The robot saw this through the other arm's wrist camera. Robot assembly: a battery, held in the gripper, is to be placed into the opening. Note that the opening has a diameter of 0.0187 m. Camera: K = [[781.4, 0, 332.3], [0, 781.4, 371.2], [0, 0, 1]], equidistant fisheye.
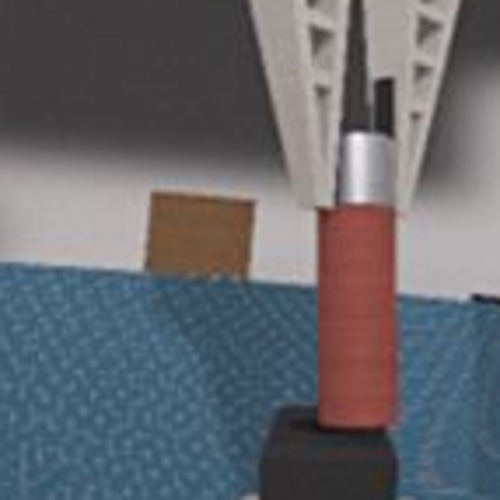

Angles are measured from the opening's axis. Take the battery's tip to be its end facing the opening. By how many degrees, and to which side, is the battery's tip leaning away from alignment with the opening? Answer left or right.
2 degrees, right

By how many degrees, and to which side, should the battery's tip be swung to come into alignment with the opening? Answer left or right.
2 degrees, left

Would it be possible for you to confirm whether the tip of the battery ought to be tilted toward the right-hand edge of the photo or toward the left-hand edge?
It ought to be tilted toward the left-hand edge.

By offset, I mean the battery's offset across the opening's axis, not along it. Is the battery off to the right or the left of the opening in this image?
The right

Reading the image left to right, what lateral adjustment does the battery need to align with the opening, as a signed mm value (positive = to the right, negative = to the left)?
-7.3 mm

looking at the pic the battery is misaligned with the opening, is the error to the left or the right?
to the right
